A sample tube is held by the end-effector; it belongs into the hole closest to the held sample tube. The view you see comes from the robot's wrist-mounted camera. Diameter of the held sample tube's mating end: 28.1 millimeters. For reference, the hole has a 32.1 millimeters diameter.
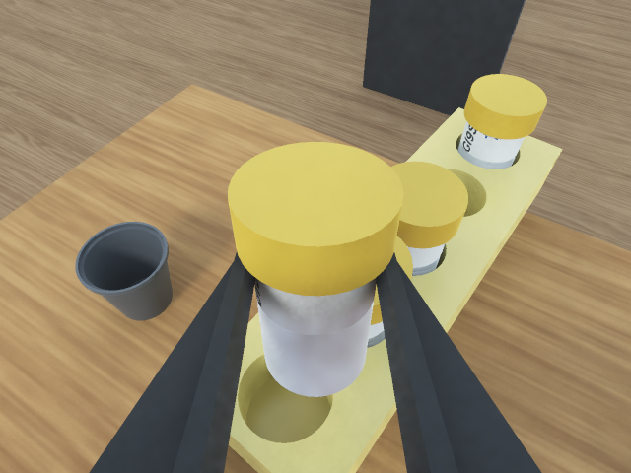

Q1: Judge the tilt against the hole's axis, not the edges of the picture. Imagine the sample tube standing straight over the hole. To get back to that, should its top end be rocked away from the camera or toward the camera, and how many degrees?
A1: Toward the camera, 9 degrees.
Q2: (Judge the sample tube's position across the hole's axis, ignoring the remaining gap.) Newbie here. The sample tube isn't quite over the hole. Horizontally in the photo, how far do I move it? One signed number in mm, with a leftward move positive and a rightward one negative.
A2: +9.9 mm
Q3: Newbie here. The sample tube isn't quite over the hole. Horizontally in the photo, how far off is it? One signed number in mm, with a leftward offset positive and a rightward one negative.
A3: -9.9 mm
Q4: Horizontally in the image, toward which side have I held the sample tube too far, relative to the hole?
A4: The right.
